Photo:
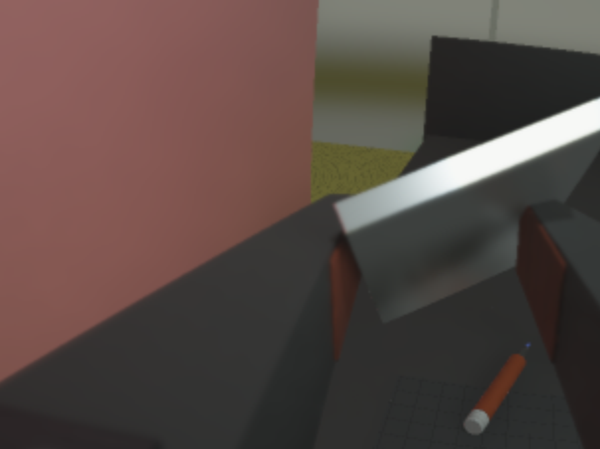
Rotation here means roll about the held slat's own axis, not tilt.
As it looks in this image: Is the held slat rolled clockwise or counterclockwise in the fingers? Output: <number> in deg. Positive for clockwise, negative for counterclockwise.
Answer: -25
